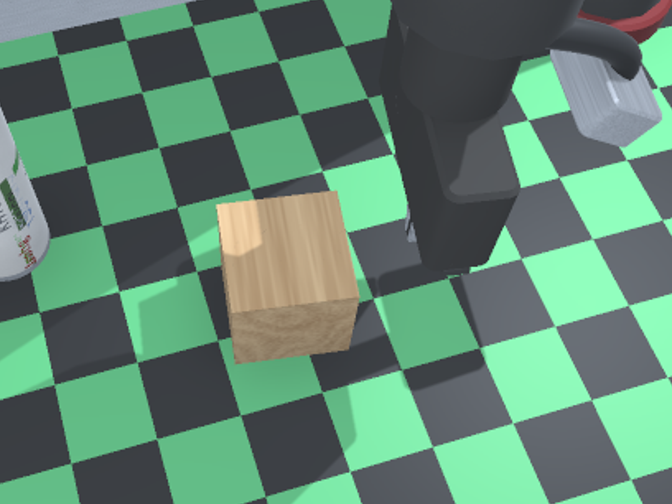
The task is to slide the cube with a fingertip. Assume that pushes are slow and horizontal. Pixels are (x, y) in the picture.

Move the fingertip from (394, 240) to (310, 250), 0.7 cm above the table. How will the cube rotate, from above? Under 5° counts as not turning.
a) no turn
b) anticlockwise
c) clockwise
b
